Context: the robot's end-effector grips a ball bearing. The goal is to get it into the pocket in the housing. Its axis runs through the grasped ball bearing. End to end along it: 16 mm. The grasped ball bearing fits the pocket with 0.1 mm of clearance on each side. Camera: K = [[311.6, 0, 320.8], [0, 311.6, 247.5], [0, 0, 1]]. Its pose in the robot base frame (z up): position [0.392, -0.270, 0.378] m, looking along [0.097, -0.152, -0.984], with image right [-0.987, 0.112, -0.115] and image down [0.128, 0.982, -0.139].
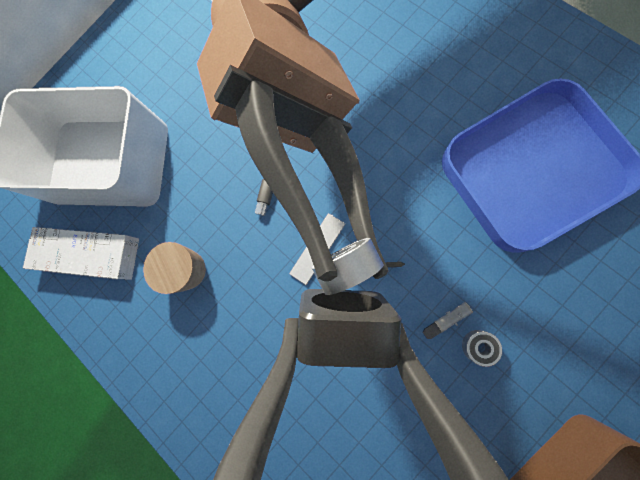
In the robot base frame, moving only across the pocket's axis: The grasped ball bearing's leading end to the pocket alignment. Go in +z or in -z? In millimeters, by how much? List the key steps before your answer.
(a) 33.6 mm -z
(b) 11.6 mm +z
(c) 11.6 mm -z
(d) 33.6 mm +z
Move right ≈ -3.1 mm, along [-0.98, 0.18, -0.02]
Move away from the camera ≈ -11.9 mm, along [-0.02, -0.24, -0.97]
z: -3.1 × -0.02 + -11.9 × -0.97 = 11.6 mm
So: b

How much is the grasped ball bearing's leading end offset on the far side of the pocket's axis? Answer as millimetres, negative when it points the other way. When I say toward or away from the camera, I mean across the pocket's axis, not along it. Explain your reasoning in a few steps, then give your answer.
Leading end at [353, 278], pocket at [346, 300]
Gap along the axis ≈ 9.2 mm
Pushed straight in, it lands at [352, 295]
Its miss has a component of 6.1 px away from the camera
Scale that way ≈ 0.51 px/mm
Offset = 6.1 / 0.51 = 12.0 mm
So: 12.0

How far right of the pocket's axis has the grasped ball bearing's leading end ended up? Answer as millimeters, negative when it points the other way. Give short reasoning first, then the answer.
Leading end at [353, 278], pocket at [346, 300]
Gap along the axis ≈ 9.2 mm
Pushed straight in, it lands at [352, 295]
Its miss has a component of 6.0 px right
Scale that way ≈ 1.92 px/mm
Offset = 6.0 / 1.92 = 3.1 mm
So: 3.1

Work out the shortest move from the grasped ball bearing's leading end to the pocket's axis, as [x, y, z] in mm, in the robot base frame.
[3.3, 2.3, 11.6]

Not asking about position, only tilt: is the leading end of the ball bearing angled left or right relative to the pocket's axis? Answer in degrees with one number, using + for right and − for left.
30

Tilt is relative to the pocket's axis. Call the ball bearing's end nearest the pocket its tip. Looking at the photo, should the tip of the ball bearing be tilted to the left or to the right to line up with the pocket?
To the left.

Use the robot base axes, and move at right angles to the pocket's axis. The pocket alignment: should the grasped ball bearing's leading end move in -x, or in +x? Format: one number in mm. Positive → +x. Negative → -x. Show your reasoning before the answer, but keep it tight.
Move right ≈ -3.1 mm, along [-0.98, 0.18, -0.02]
Move away from the camera ≈ -11.9 mm, along [-0.02, -0.24, -0.97]
x: -3.1 × -0.98 + -11.9 × -0.02 = 3.3 mm
So: 3.3

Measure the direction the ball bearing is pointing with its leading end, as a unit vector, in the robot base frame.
[-0.33, 0.91, -0.24]

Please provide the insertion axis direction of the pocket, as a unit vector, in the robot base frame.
[0.18, 0.95, -0.24]
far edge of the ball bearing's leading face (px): [353, 272]
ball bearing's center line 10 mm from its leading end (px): [345, 262]
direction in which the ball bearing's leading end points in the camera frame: [0.46, 0.89, 0.06]
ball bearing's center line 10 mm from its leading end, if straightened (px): [354, 260]
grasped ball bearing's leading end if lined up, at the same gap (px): [347, 282]
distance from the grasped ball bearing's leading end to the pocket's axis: 12.3 mm
